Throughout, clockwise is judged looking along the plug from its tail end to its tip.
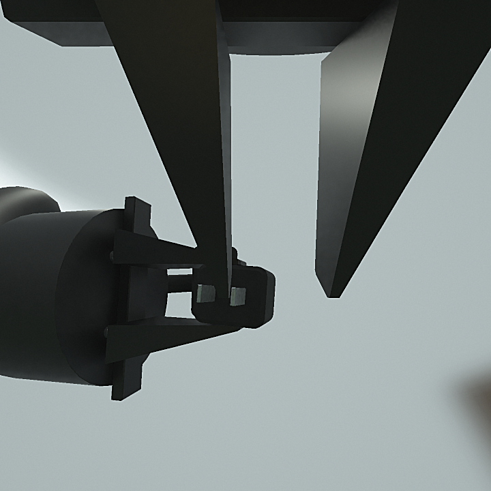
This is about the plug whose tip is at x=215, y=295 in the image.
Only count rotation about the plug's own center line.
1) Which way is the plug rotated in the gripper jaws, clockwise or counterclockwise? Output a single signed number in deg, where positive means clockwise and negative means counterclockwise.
-4
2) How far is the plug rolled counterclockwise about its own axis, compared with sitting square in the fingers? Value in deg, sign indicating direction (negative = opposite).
4
